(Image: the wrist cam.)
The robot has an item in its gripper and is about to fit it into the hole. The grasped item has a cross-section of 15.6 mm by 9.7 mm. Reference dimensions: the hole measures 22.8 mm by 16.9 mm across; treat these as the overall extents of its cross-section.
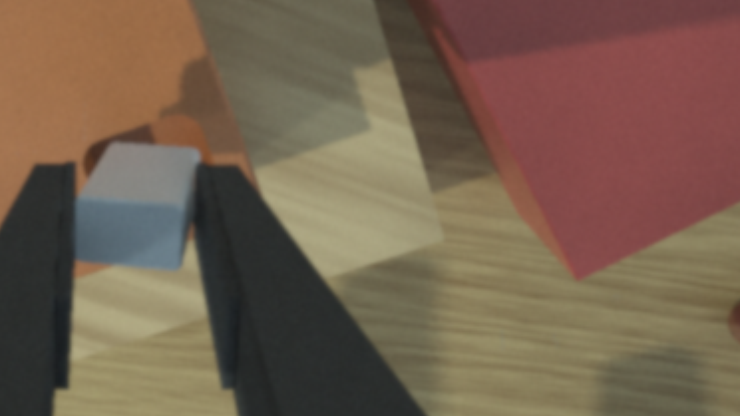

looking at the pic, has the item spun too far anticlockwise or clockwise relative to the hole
clockwise

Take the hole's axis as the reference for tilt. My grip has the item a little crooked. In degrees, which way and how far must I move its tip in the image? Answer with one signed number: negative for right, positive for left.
9°

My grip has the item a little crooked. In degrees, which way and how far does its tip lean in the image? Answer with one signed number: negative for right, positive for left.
-9°

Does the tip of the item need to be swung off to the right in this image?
No.

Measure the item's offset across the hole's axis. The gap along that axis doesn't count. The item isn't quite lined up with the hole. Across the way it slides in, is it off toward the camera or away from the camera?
toward

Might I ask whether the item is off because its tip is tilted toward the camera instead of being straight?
No
